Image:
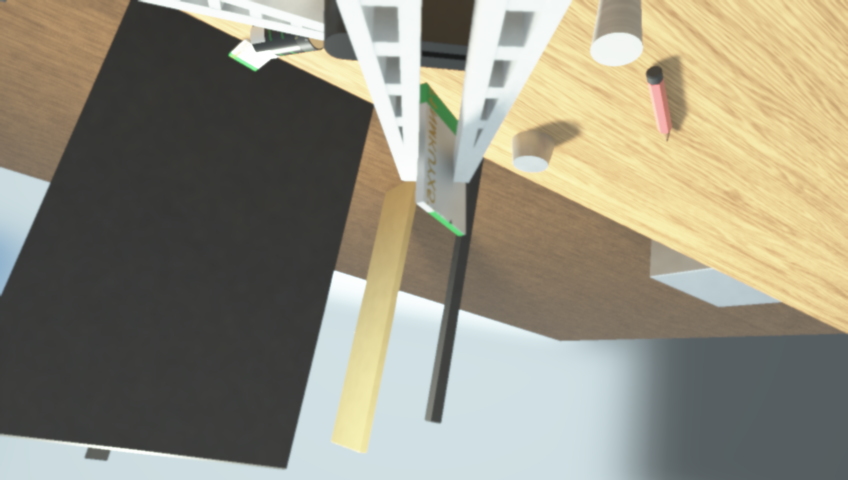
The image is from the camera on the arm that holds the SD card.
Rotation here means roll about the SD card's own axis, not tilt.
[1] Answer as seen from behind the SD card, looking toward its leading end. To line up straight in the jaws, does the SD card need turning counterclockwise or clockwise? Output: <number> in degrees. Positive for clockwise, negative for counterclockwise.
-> +28
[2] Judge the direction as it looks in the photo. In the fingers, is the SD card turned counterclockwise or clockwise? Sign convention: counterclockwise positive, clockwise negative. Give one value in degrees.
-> +28
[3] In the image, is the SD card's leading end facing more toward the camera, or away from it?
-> away
